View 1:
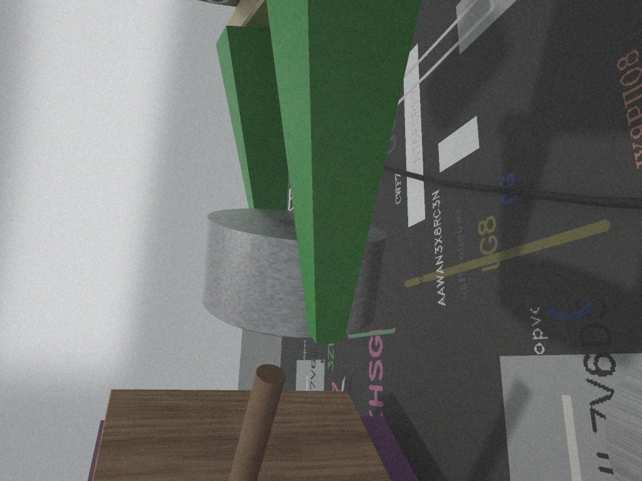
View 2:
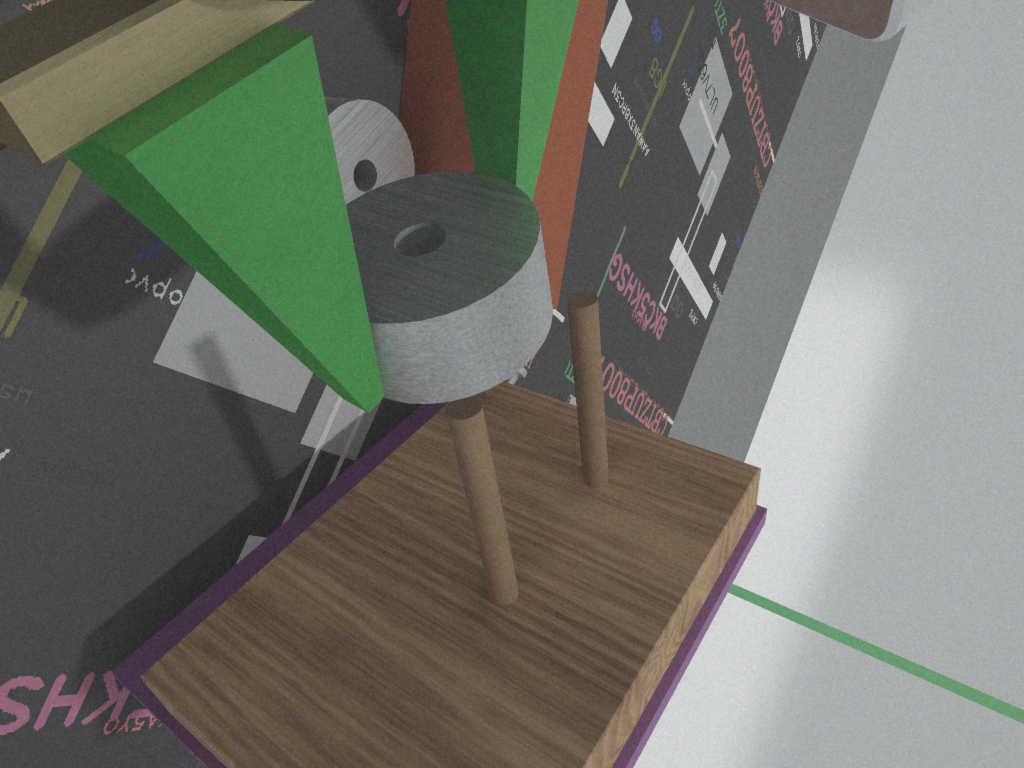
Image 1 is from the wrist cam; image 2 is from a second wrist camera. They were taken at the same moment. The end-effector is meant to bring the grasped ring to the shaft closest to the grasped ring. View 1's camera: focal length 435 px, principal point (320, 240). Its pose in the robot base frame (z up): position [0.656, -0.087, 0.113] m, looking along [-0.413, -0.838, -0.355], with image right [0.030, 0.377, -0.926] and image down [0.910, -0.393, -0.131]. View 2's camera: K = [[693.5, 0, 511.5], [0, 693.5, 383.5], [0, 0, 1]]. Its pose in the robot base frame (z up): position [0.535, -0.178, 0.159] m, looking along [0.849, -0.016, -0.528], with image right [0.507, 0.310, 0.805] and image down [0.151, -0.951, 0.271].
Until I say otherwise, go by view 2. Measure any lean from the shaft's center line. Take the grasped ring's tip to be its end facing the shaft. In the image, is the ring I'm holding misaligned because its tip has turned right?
Yes

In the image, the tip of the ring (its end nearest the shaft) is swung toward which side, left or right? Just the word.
right

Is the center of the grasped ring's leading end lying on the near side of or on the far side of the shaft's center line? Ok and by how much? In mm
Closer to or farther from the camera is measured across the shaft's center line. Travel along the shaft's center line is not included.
Far side, 0.1 mm

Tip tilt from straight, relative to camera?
11° away from the camera.

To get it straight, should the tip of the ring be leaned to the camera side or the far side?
Lean it 11° to the camera side.
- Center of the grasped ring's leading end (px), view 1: (290, 302)
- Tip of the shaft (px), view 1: (271, 373)
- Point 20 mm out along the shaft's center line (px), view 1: (291, 298)
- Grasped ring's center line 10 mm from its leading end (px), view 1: (294, 257)
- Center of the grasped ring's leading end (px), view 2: (445, 321)
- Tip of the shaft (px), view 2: (463, 407)
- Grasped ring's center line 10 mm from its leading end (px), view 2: (431, 276)
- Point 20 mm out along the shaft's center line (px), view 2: (444, 317)
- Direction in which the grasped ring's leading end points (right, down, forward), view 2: [0.15, 0.65, 0.74]
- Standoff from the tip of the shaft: 19.0 mm
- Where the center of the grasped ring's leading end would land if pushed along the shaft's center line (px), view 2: (464, 407)
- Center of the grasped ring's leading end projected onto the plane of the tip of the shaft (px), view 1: (271, 374)
